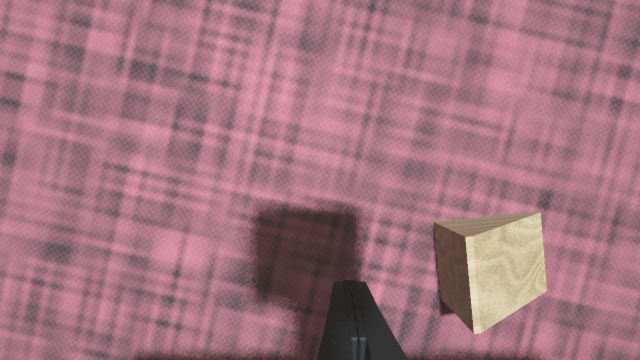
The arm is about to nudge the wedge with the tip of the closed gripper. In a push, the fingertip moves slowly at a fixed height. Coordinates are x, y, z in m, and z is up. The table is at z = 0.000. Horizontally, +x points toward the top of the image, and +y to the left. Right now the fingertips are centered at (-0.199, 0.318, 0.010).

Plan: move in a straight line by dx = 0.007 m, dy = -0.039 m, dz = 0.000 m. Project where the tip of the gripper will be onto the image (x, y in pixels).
(468, 269)

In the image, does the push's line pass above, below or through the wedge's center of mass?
Through it

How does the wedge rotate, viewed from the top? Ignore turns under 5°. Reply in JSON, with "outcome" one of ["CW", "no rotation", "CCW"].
{"outcome": "no rotation"}
